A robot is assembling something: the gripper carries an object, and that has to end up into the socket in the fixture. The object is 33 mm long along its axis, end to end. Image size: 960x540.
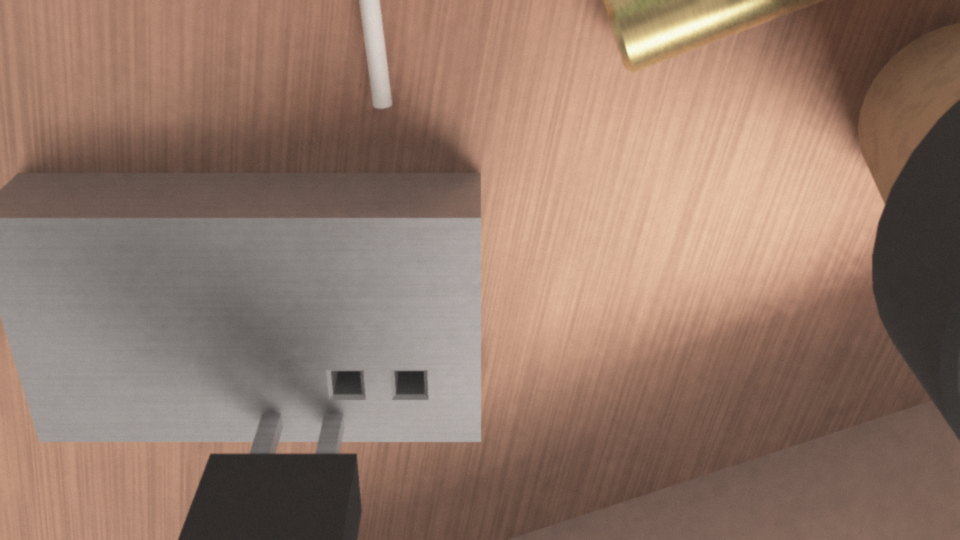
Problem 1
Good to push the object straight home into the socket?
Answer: No. Shift the object 8.3 mm right and 7.8 mm to the near side. Then guide it straight in.

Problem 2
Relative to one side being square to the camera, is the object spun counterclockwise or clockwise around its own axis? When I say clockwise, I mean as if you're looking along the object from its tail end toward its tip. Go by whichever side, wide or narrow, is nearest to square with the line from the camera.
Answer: counterclockwise

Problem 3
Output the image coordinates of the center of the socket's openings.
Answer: (377, 385)

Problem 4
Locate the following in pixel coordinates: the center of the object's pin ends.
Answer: (303, 420)

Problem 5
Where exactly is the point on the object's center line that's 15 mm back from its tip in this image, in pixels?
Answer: (281, 504)

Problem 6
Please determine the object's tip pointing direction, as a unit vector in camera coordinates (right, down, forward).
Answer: [0.00, -0.50, 0.87]

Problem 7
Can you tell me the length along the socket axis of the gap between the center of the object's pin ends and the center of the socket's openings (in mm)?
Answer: 0.1 mm

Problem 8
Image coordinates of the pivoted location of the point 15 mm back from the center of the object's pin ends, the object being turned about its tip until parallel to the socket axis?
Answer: (281, 504)

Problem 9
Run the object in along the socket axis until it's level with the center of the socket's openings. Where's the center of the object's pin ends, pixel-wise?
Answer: (303, 419)
